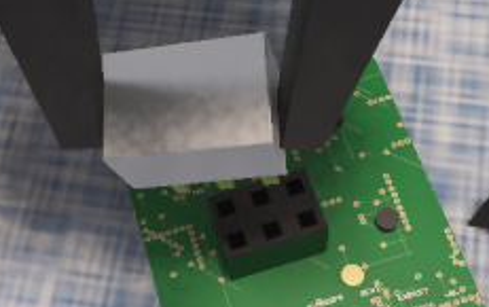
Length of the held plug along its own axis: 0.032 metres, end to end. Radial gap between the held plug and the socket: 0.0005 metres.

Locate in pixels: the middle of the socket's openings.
(266, 212)
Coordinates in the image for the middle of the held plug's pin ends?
(225, 161)
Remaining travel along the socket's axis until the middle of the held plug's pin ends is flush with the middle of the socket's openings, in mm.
33 mm
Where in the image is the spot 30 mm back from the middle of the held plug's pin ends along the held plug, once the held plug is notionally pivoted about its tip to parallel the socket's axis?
(212, 78)
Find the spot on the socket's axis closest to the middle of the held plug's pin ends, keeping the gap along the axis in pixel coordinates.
(263, 147)
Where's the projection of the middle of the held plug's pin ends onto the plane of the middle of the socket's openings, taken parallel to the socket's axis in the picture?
(235, 223)
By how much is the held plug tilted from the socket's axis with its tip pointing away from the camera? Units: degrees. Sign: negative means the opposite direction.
+6
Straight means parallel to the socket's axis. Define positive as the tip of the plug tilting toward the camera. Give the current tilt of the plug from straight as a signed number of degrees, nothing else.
-6
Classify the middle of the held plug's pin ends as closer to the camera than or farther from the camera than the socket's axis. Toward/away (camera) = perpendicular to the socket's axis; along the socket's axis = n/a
closer
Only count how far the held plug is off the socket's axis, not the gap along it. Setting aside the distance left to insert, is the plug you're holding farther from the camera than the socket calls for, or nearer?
Nearer
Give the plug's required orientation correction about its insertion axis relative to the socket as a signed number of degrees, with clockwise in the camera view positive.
-15°
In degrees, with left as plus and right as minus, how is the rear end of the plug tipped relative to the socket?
+8°
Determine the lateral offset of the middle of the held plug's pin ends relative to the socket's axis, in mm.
7 mm
